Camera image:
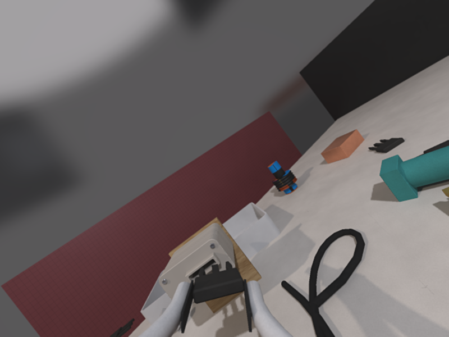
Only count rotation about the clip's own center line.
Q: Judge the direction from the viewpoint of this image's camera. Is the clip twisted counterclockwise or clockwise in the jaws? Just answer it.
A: counterclockwise
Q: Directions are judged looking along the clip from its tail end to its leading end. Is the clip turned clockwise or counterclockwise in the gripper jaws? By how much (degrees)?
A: 10.1 degrees counterclockwise
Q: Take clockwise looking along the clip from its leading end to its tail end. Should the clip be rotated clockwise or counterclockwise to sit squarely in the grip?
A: counterclockwise
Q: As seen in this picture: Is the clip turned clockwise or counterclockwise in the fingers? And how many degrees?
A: 10.1 degrees counterclockwise
